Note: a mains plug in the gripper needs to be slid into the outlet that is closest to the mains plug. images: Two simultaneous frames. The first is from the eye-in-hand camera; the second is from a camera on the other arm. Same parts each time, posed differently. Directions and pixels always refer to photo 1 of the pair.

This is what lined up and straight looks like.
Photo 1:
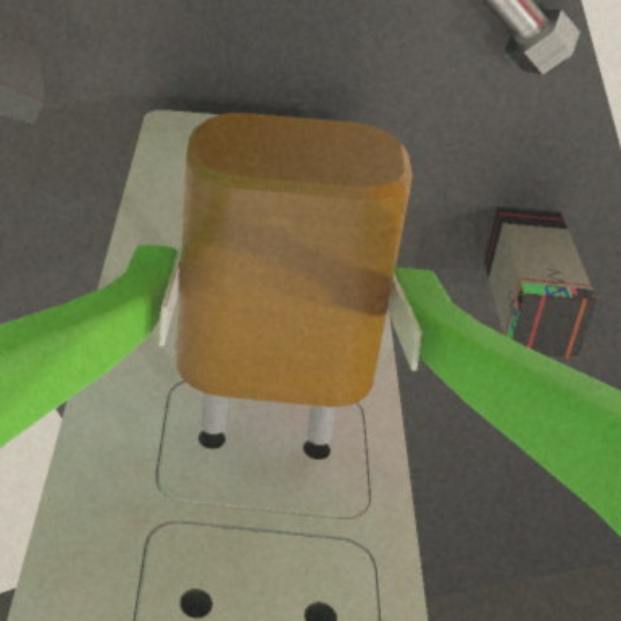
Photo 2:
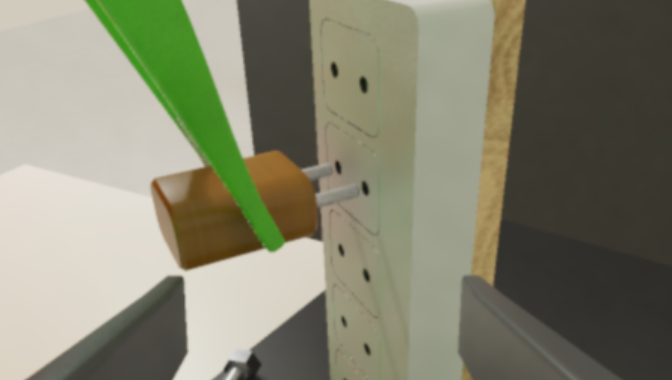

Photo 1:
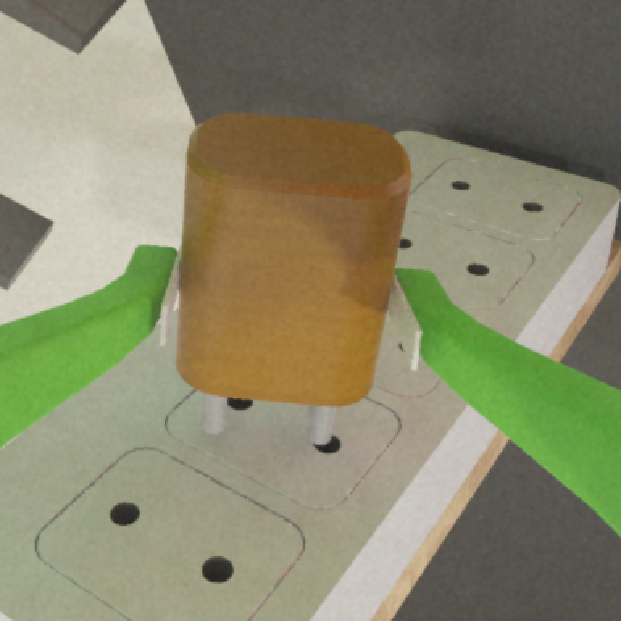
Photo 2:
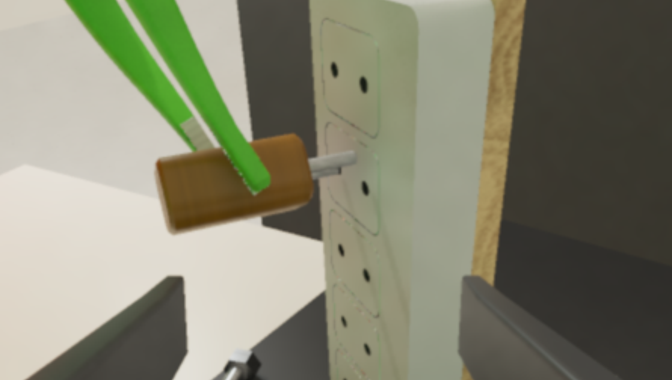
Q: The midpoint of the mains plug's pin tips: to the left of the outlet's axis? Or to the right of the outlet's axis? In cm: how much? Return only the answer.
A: Left, 0.3 cm

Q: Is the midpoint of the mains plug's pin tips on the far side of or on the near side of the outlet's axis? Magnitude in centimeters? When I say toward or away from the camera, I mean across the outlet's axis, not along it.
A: Near side, 0.5 cm

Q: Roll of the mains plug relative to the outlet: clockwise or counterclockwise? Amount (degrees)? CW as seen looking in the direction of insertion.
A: Counterclockwise, 32°

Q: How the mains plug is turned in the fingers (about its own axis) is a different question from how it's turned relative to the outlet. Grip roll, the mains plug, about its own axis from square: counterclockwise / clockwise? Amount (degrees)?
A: 0°

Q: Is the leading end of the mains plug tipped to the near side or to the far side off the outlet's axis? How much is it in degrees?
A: Far side, 3°
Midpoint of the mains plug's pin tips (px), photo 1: (265, 432)
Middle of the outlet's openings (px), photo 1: (282, 421)
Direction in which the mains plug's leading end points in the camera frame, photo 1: [-0.05, 0.86, 0.51]
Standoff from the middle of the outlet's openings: 0.2 cm

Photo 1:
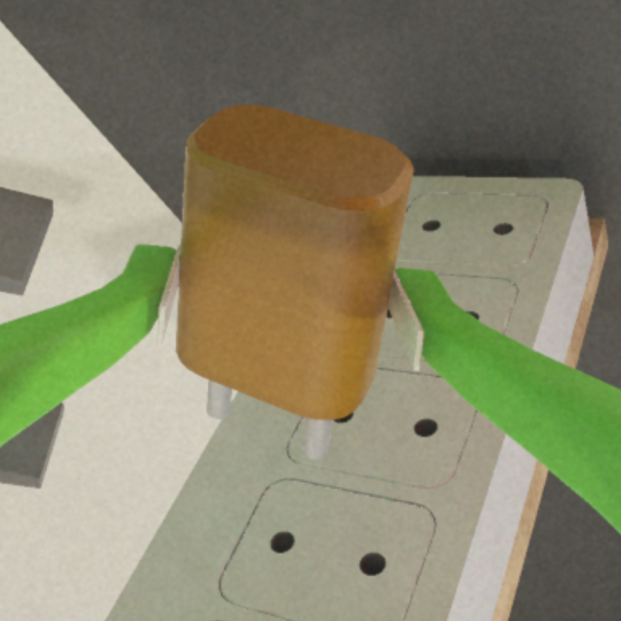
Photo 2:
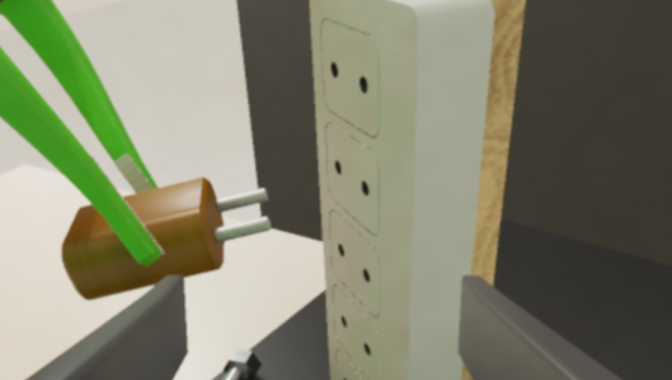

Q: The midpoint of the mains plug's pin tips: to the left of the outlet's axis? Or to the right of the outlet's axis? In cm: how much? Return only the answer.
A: Left, 0.2 cm

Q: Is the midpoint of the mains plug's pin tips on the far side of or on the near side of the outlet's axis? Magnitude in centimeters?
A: Far side, 0.3 cm

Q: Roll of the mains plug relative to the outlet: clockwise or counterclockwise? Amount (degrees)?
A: Counterclockwise, 1°

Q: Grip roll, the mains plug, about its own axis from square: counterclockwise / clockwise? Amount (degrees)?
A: Clockwise, 22°

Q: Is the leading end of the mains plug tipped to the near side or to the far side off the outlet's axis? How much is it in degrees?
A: Far side, 5°
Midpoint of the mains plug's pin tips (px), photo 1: (265, 432)
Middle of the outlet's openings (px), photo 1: (326, 552)
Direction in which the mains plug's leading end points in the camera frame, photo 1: [-0.05, 0.86, 0.51]
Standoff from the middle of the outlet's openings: 3.1 cm

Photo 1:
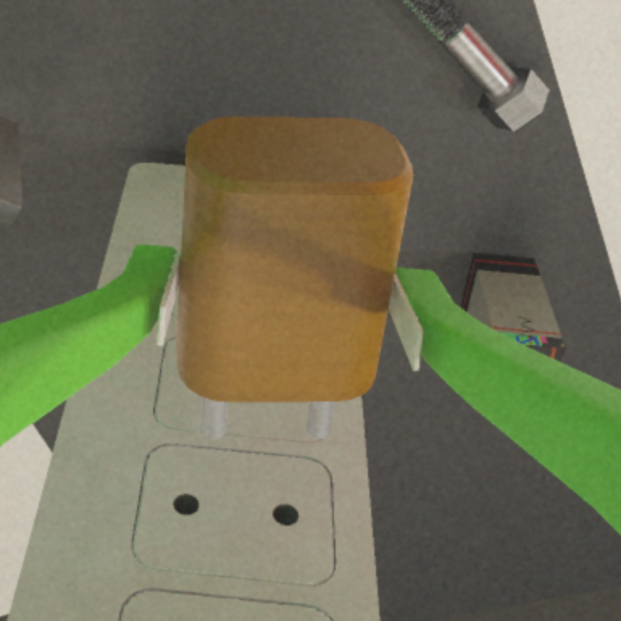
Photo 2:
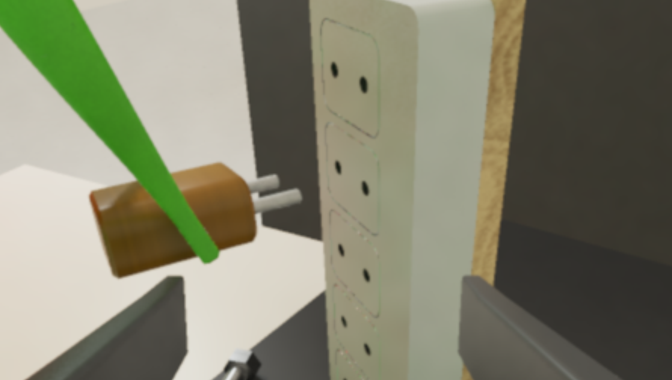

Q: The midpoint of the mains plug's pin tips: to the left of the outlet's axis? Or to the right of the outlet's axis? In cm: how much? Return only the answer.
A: Right, 0.4 cm

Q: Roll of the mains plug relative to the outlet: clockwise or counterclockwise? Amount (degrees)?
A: Counterclockwise, 8°

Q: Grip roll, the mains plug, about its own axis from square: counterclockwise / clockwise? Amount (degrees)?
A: Counterclockwise, 8°

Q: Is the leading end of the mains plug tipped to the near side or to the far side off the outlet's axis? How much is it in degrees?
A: 0°
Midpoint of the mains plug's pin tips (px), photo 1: (265, 432)
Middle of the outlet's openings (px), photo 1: (235, 509)
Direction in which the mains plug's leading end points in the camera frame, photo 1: [-0.05, 0.86, 0.51]
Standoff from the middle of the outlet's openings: 2.1 cm

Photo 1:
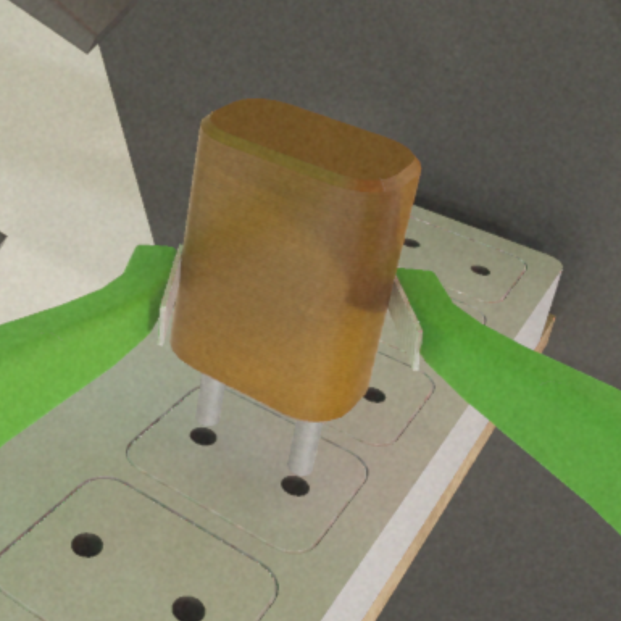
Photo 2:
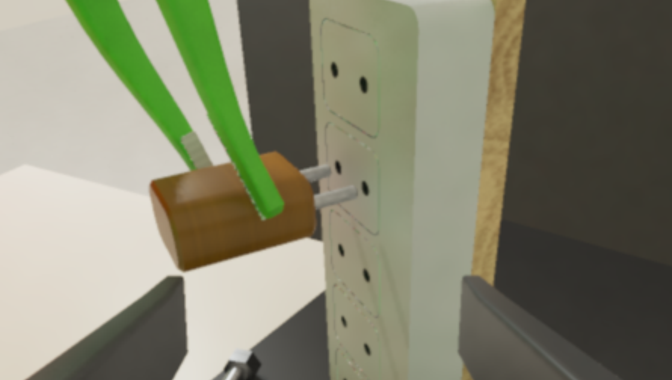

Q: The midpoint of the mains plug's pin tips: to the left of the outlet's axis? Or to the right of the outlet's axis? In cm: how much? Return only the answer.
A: 0.0 cm

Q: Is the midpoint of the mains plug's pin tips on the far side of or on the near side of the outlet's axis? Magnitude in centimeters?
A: 0.0 cm

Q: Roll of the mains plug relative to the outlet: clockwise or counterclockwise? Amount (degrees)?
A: 0°

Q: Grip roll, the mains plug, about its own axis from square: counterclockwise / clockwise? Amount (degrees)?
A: Clockwise, 29°

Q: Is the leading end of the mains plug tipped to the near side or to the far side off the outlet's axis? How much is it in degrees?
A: 0°
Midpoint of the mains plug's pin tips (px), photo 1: (252, 443)
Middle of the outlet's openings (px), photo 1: (248, 460)
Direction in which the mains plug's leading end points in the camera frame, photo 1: [-0.13, 0.91, 0.40]
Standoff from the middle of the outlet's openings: 0.4 cm

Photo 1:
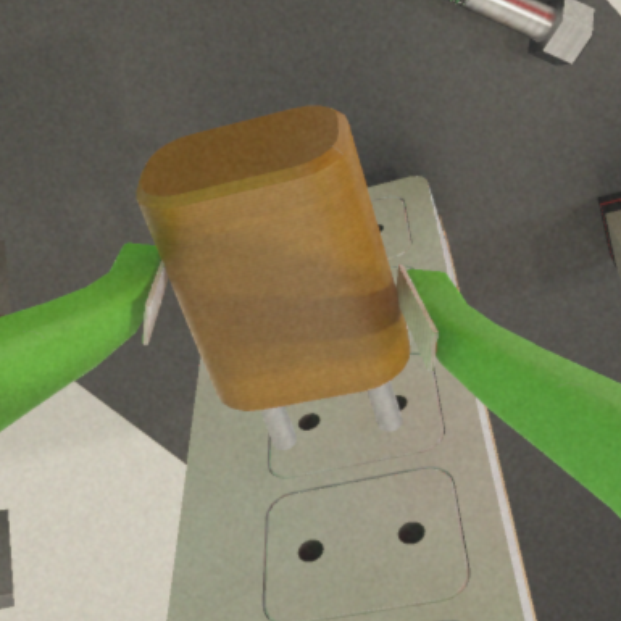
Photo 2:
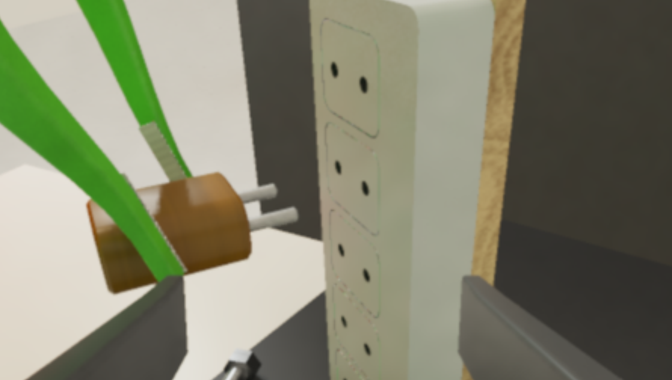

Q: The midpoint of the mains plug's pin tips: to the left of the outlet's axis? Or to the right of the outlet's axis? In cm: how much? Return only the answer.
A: Right, 0.4 cm

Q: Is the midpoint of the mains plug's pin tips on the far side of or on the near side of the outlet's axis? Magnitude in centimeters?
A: Far side, 0.3 cm

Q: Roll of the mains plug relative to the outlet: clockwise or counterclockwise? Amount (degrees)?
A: 0°

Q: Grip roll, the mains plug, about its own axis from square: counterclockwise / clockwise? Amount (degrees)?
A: 0°

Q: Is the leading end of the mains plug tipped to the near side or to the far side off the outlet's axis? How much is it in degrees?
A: 0°
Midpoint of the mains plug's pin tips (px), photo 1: (337, 433)
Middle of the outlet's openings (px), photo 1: (360, 541)
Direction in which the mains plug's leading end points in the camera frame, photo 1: [0.31, 0.85, 0.43]
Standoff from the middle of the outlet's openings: 2.3 cm
